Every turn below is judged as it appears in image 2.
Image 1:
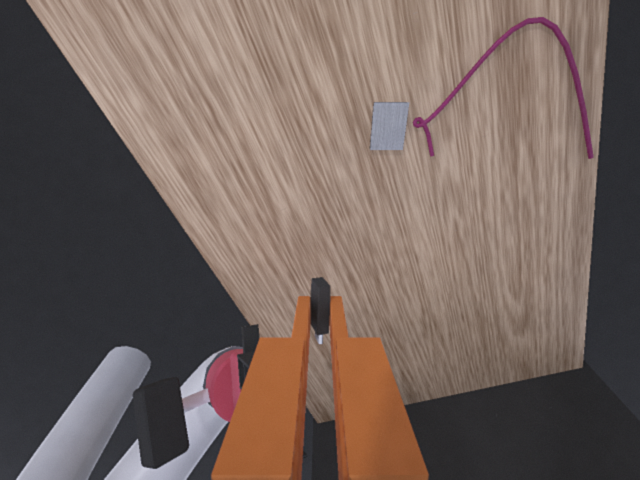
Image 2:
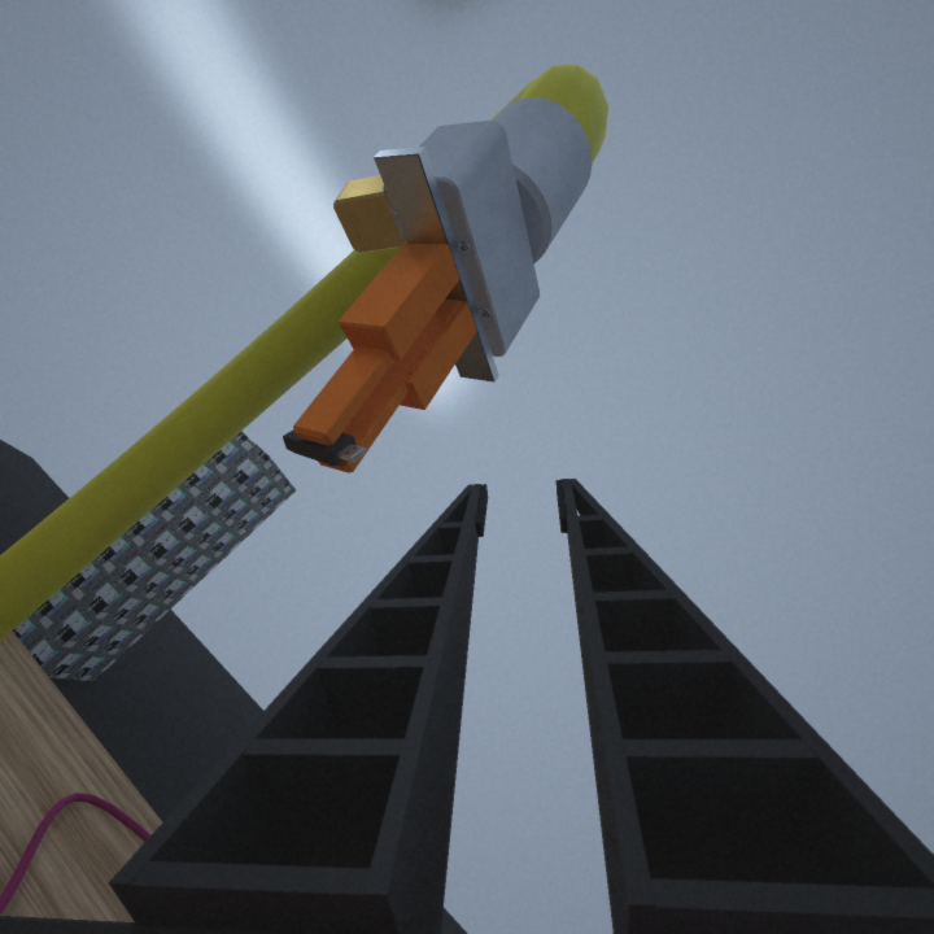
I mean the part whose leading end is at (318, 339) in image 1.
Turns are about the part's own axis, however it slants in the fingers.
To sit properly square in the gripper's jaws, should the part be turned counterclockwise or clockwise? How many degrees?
counterclockwise, 20°
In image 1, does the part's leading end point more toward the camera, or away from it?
away
